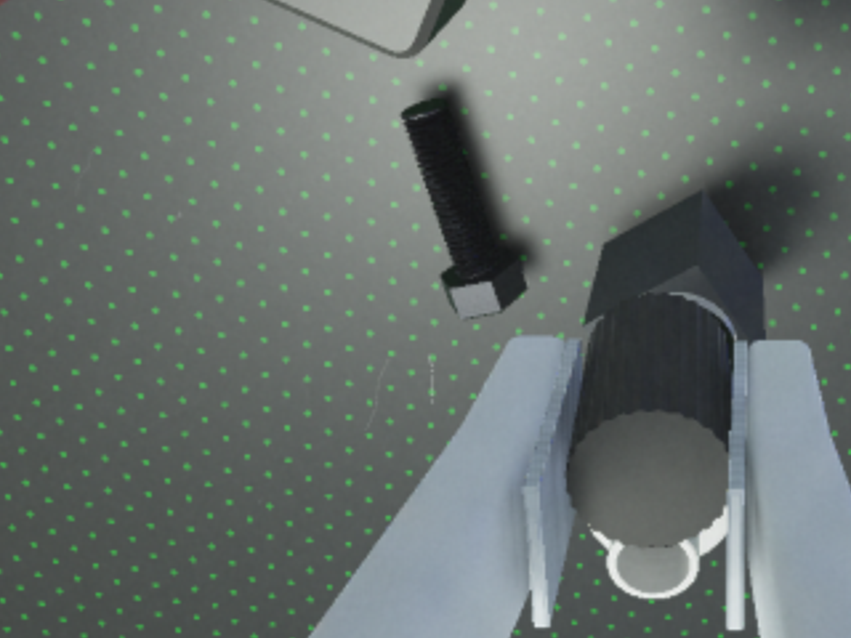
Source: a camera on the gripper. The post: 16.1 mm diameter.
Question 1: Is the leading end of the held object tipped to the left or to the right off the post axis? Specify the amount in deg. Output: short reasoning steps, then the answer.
Leading end at [658, 354]
30 mm back along its center line: [650, 479]
If it were straight, that would be at [641, 482]
The difference has a component of 8.5 px to the right
At about 7.46 px/mm, that's 8.5 / 7.46 = 1.1 mm
Its tail end leans asin(1.1 / 30) = 2° that way, so its leading end points to the left
Answer: 2° left

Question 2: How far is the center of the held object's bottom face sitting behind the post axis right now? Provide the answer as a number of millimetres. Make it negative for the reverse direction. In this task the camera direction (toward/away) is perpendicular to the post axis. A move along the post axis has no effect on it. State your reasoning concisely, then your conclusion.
Leading end at [658, 354], post at [653, 564]
Gap along the axis ≈ 0.6 mm
Pushed straight on, it lands at [658, 351]
Its miss has a component of 212.3 px toward the viewer
Scale that way ≈ 4.83 px/mm
Offset = 212.3 / 4.83 = 44.0 mm
Answer: -44.0
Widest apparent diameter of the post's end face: 91 px
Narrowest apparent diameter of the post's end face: 70 px
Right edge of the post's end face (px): [698, 568]
